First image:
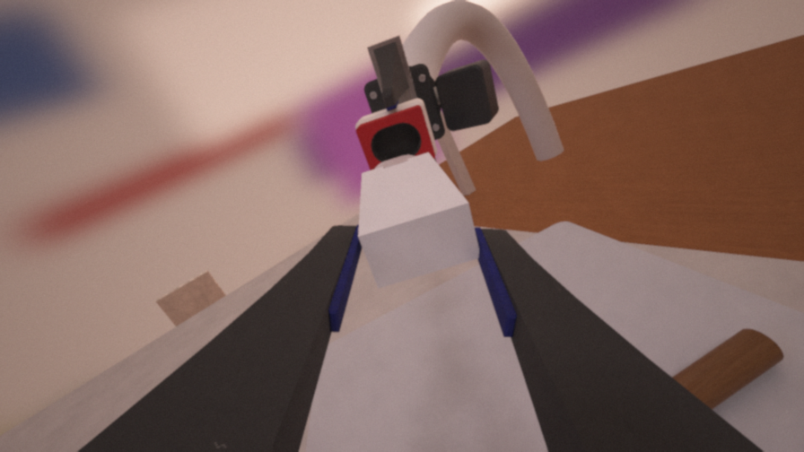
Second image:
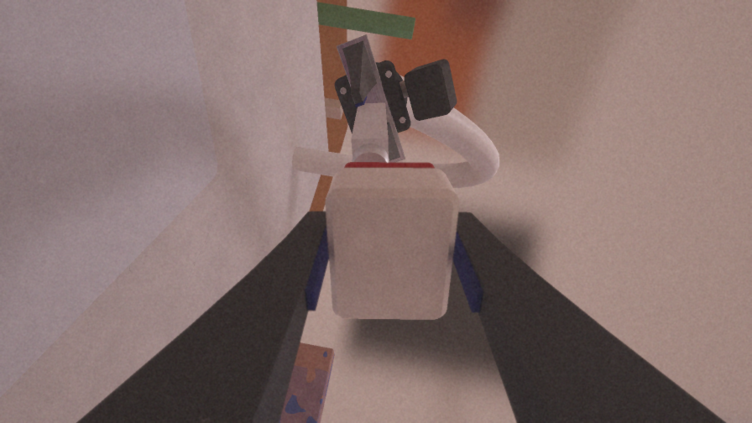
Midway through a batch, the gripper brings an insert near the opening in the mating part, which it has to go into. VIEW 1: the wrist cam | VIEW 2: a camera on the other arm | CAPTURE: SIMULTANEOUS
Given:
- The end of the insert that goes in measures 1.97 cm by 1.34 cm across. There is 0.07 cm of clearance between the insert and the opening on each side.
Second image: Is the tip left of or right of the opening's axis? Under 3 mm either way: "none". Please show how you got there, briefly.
Tip at (370, 177), opening at (388, 214)
Gap along the axis ≈ 29.6 mm
Pushed straight in, it lands at (367, 212)
Its miss has a component of 20.8 px left
Scale that way ≈ 3.66 px/mm
Offset = 20.8 / 3.66 = 5.7 mm
So: Left
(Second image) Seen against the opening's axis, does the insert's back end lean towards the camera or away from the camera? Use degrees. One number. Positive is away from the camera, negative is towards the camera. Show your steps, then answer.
Tip at (370, 177)
50 mm back along its center line: (372, 132)
If it were straight, that would be at (373, 144)
The difference has a component of 12.1 px towards the camera
At about 2.06 px/mm, that's 12.1 / 2.06 = 5.9 mm
Its back end leans asin(5.9 / 50) = 7° that way, so its tip points away from the camera
So: -7
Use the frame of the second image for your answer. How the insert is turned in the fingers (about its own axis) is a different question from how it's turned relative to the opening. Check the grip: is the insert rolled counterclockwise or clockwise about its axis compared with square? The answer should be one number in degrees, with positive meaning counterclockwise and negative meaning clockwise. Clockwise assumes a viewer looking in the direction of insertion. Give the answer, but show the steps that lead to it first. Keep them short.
Across its tip, its midline runs from (352, 177) to (388, 176)
Square in the fingers, that would run from (353, 182) to (387, 171)
So it's rolled about 17° counterclockwise
So: 17
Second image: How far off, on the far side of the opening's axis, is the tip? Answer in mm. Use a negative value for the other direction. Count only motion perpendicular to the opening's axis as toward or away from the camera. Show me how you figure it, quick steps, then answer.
Tip at (370, 177), opening at (388, 214)
Gap along the axis ≈ 29.6 mm
Pushed straight in, it lands at (367, 212)
Its miss has a component of 1.4 px towards the camera
Scale that way ≈ 3.31 px/mm
Offset = 1.4 / 3.31 = 0.4 mm
So: -0.4
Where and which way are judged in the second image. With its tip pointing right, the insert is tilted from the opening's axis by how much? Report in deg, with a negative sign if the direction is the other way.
1
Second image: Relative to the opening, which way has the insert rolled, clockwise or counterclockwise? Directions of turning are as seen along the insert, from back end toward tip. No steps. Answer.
Clockwise
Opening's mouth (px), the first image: (396, 143)
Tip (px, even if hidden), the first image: (398, 175)
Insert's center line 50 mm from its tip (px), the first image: (416, 231)
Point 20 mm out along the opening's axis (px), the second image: (387, 188)
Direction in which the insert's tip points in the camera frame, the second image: [0.00, 0.52, -0.85]
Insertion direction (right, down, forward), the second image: [-0.01, 0.42, -0.91]
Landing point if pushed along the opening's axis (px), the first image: (401, 155)
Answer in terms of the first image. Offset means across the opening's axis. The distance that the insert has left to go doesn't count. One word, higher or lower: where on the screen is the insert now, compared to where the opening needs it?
lower
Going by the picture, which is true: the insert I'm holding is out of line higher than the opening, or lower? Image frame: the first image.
lower
